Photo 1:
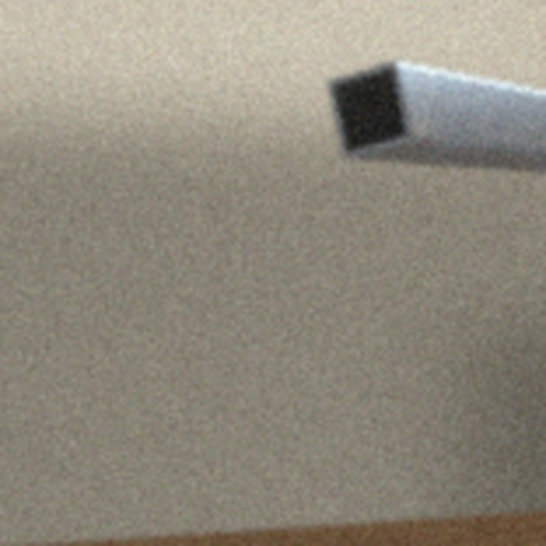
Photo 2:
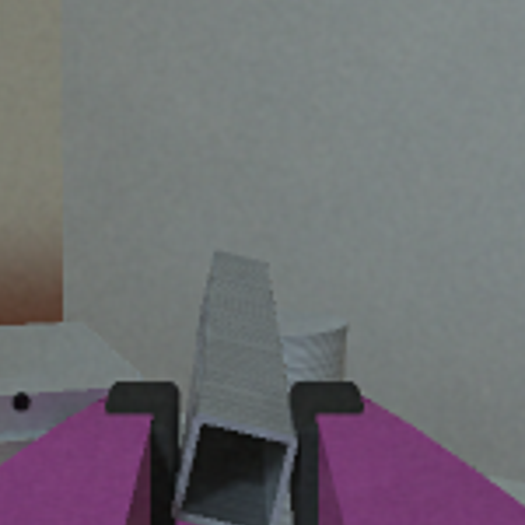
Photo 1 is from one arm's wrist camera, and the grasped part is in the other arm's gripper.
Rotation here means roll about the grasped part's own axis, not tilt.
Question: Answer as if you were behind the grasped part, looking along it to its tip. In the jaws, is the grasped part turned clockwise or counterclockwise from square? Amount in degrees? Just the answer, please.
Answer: clockwise, 13°
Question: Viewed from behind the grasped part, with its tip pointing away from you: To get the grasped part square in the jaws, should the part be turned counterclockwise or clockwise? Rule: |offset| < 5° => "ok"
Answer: counterclockwise
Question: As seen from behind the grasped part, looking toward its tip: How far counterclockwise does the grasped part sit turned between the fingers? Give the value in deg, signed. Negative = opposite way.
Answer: -13
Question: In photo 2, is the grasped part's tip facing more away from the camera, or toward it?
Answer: away
